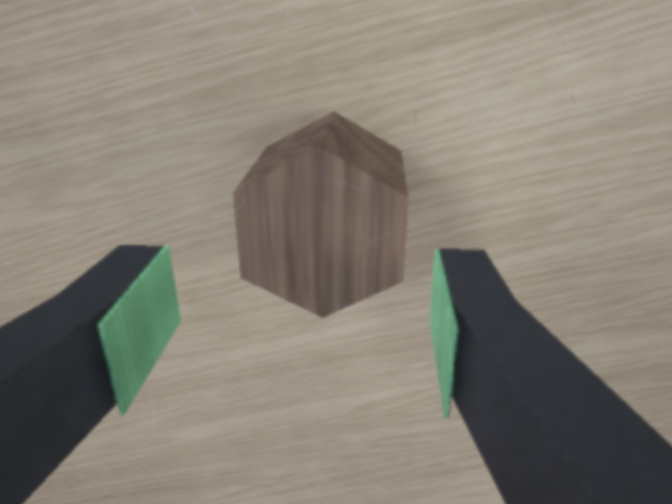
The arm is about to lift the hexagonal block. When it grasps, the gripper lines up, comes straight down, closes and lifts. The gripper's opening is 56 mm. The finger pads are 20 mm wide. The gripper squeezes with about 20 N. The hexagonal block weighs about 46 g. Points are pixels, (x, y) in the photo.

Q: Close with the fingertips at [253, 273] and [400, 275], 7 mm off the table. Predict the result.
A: A finger catches its edge, and pushes it aside.
